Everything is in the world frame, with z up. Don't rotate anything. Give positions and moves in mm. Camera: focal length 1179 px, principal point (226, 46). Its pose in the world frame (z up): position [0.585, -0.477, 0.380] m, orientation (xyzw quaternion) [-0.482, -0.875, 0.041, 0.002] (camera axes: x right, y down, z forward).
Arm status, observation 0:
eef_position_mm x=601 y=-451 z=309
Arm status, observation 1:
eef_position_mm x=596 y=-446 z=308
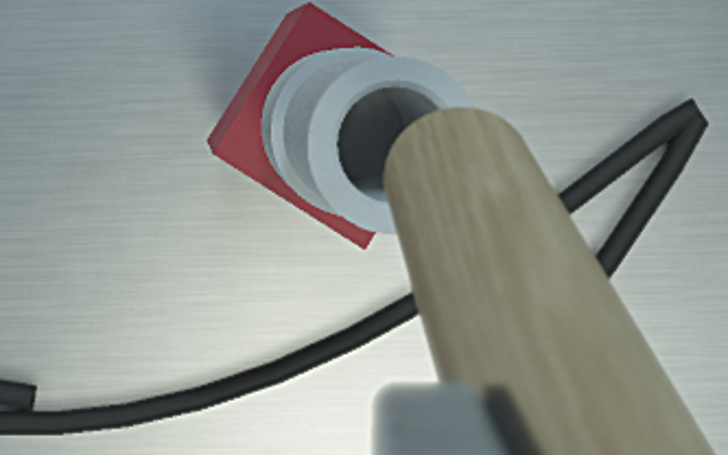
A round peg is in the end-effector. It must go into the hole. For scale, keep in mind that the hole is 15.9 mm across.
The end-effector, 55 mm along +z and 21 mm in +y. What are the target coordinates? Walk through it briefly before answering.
Now at x=596 y=-446 z=308
Move by x=0 y=21 z=55
x: 596 + 0 = 596
y: -446 + 21 = -425
z: 308 + 55 = 363
Answer: x=596 y=-425 z=363
